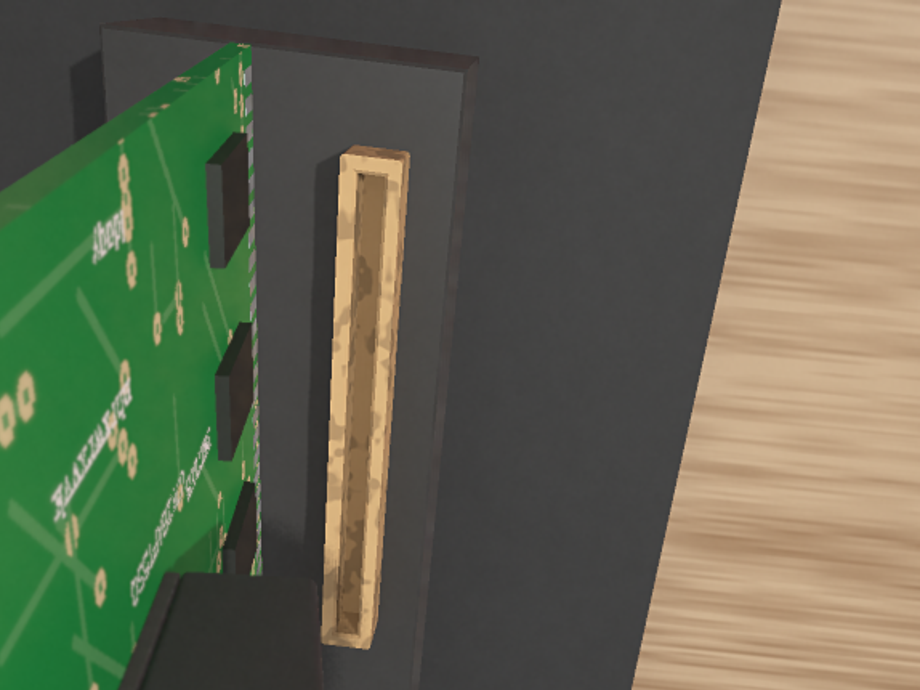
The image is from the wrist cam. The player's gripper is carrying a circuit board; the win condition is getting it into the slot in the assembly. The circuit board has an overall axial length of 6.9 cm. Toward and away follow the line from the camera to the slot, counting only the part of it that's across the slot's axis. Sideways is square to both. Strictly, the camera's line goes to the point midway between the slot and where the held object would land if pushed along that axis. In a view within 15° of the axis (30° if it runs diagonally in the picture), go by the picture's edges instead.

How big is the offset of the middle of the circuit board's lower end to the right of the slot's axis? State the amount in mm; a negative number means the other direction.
-11
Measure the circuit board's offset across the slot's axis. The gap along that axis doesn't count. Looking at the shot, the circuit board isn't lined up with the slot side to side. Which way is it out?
Left
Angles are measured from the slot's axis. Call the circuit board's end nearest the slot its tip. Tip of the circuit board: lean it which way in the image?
Right
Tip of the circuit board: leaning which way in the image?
Left
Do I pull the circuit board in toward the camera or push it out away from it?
Push it out away from the camera, 10 mm.
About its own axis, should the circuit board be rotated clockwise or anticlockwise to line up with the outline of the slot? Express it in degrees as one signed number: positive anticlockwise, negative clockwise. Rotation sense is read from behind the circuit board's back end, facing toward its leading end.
-1
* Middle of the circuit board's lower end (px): (249, 393)
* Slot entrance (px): (356, 431)
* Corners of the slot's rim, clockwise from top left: (356, 173), (384, 177), (357, 636), (334, 633)
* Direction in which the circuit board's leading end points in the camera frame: [-0.04, -0.53, 0.84]
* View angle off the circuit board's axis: 24°
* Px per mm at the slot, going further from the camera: 7.6
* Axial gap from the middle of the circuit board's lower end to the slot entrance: 29 mm
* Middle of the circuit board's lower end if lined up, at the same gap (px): (310, 539)
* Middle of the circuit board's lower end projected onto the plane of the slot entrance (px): (311, 309)
